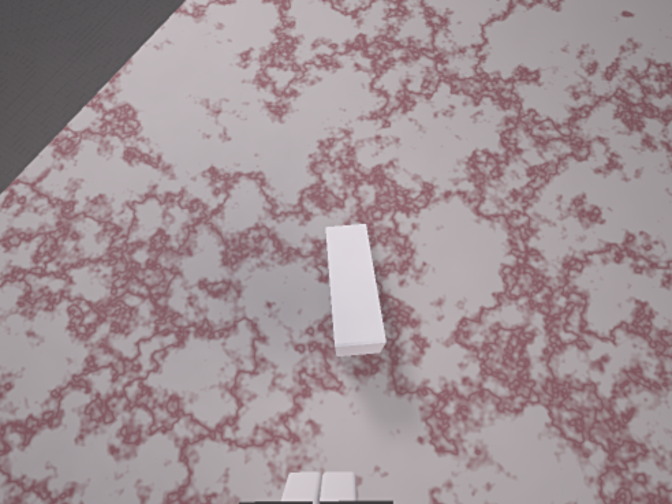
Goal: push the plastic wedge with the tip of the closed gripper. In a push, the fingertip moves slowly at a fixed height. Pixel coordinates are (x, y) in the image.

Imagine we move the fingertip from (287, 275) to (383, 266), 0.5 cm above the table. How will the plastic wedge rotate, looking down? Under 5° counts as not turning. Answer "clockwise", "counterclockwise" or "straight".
clockwise
